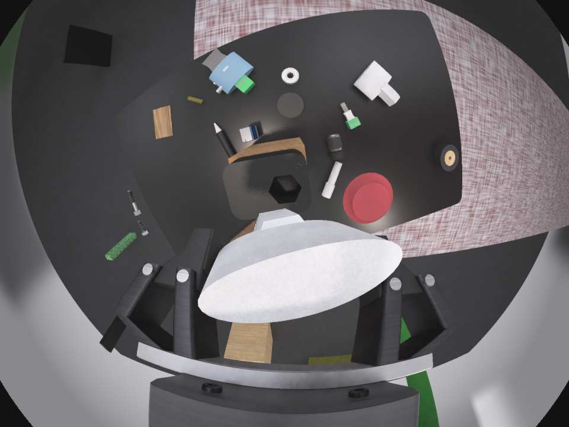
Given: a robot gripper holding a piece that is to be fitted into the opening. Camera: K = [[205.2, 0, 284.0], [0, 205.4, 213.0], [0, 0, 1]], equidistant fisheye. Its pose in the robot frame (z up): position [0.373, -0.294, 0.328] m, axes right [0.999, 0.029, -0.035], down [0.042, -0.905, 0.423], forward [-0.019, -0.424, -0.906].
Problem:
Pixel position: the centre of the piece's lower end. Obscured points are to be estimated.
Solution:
(276,232)
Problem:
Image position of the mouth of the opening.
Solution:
(285,189)
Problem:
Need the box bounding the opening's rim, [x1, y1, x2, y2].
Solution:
[269, 174, 300, 203]
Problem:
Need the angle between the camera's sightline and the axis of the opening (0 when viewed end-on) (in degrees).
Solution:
18
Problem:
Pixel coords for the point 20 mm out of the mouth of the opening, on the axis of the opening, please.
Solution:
(284,197)
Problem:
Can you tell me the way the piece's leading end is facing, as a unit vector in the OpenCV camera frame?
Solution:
[-0.17, -0.10, 0.98]
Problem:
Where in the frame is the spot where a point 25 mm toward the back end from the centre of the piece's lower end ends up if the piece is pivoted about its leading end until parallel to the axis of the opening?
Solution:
(272,260)
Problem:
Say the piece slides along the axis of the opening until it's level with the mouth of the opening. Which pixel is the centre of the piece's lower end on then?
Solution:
(282,190)
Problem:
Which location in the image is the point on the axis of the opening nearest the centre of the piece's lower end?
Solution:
(280,231)
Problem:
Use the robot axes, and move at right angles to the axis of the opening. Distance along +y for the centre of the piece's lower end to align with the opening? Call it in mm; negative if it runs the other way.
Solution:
+0.6
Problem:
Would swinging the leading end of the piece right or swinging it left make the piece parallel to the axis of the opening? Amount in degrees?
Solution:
10 deg right
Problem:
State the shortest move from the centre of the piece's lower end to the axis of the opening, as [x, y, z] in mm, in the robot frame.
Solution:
[2.5, 0.6, 0.0]
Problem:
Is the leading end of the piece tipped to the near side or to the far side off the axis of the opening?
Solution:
Far side
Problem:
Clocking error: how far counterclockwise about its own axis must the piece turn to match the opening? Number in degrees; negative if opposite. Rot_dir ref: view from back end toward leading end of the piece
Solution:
0
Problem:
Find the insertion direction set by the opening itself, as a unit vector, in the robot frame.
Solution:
[0.00, 0.00, -1.00]
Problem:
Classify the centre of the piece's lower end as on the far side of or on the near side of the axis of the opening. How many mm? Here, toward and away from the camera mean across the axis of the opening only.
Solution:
0.8 mm to the far side
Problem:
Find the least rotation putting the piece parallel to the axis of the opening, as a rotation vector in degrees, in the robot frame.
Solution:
[19, -12, 0]
